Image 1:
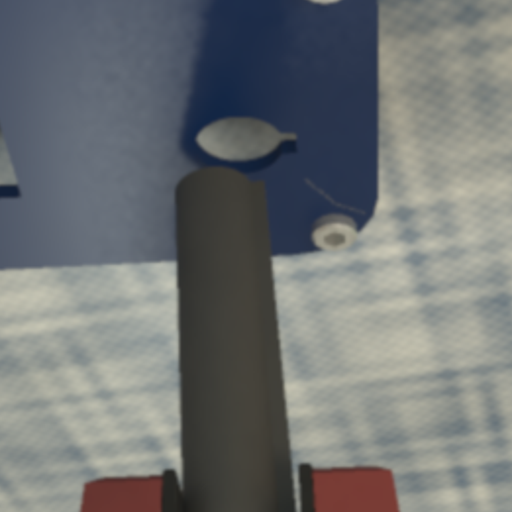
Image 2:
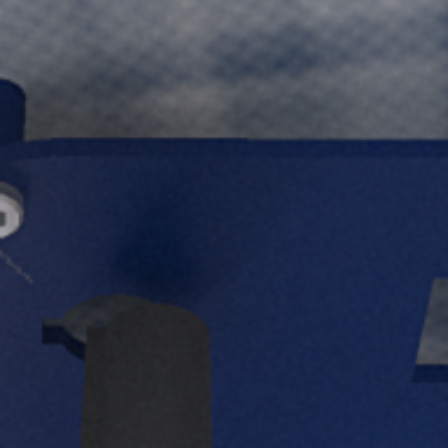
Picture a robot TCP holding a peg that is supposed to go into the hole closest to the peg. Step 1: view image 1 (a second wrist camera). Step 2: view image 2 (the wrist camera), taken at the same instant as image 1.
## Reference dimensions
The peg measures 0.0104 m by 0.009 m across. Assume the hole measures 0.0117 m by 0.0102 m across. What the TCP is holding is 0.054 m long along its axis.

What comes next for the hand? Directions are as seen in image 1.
Swing the peg's rear end 3° to the left, pivoting on its tip. Move the peg 3 mm to the right and 4 mm toward the viewer. Then guide it straight in.
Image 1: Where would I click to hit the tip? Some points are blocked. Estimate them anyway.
(213, 191)
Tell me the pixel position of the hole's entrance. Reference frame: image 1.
(239, 146)
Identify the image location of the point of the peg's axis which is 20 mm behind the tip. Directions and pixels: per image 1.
(222, 357)
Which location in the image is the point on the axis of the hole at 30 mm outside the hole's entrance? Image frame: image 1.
(245, 403)
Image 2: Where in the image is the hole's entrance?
(116, 331)
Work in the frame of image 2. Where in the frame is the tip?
(157, 337)
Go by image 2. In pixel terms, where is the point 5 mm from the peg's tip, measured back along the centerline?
(156, 388)
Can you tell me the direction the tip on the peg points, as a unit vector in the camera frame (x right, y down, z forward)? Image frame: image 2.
[0.05, -0.60, 0.80]
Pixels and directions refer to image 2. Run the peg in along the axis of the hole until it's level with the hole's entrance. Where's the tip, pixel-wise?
(155, 305)
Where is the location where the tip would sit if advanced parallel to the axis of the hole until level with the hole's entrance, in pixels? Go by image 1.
(213, 167)
